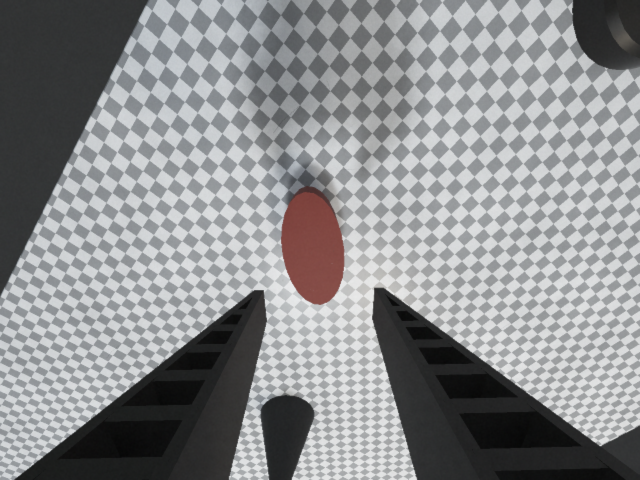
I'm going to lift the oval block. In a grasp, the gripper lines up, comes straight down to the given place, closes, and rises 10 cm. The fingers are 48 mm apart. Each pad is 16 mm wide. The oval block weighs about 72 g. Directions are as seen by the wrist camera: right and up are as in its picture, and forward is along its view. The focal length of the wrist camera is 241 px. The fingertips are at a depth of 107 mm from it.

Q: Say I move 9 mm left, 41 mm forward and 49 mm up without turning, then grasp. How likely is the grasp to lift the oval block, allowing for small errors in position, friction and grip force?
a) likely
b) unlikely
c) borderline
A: b
